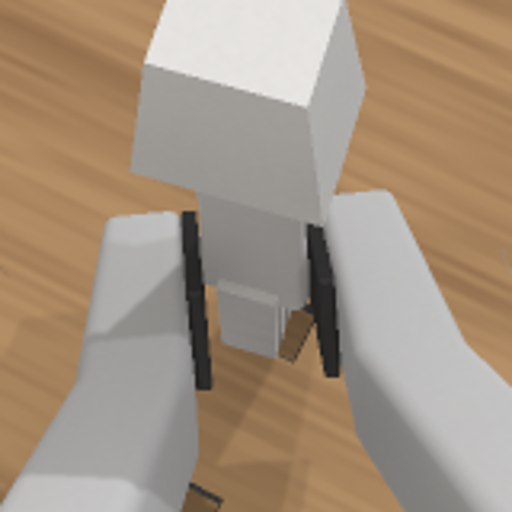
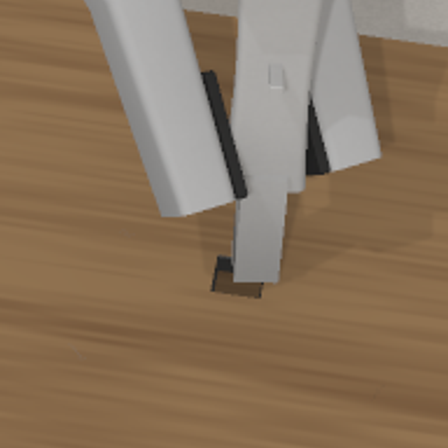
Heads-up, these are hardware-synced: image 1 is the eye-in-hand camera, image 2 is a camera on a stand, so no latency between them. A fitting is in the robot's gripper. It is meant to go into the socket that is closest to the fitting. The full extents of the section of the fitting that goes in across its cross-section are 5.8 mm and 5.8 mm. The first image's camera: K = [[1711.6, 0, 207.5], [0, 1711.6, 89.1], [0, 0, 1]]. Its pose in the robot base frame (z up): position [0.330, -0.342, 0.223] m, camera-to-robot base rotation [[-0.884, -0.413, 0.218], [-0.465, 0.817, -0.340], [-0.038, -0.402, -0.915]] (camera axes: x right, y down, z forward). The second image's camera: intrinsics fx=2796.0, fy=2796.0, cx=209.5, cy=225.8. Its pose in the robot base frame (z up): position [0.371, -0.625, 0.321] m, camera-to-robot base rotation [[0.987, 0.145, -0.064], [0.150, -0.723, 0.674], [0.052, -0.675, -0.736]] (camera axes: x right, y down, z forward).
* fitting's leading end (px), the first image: [257, 326]
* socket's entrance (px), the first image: [279, 322]
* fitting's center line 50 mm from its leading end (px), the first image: [249, 145]
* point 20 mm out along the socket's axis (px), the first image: [279, 262]
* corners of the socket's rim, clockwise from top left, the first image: [266, 284], [318, 310], [292, 360], [240, 334]
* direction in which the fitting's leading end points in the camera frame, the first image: [0.04, 0.40, 0.91]
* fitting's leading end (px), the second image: [254, 266]
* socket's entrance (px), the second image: [239, 276]
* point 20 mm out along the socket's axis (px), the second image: [248, 169]
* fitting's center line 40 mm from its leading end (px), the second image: [276, 42]
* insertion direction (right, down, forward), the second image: [-0.05, 0.68, 0.74]
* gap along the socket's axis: 0.6 mm
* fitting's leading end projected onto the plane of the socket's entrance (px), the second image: [254, 269]
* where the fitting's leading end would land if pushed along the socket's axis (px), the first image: [257, 327]
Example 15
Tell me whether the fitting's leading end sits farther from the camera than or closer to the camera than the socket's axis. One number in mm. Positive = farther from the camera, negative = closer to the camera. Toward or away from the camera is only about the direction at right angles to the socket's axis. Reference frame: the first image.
-0.5
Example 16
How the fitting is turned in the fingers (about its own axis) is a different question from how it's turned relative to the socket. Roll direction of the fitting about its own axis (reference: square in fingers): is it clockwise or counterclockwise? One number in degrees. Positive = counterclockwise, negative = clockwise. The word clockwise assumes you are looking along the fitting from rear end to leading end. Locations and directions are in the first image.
-23
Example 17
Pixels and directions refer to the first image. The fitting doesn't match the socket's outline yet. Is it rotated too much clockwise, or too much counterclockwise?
It's rotated too much counterclockwise.
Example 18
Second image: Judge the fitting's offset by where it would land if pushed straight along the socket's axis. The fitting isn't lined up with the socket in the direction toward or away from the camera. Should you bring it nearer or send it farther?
Nearer
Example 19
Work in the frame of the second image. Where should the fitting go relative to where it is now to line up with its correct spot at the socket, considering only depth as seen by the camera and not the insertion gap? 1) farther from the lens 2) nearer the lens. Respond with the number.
2
